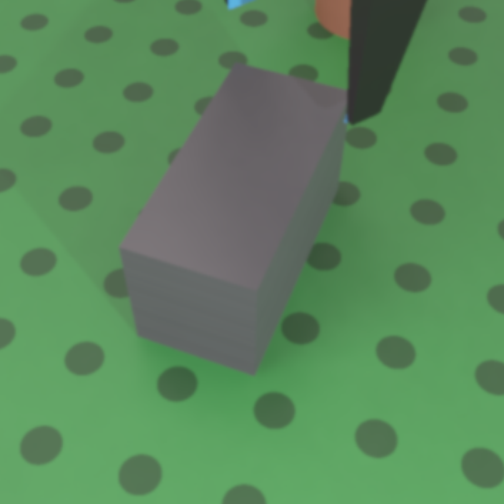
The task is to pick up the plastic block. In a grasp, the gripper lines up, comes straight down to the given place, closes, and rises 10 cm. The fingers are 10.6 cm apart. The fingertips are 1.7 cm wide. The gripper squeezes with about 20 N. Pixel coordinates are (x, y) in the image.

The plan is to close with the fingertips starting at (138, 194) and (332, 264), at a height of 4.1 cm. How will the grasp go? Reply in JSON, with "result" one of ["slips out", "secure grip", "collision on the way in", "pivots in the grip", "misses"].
{"result": "secure grip"}
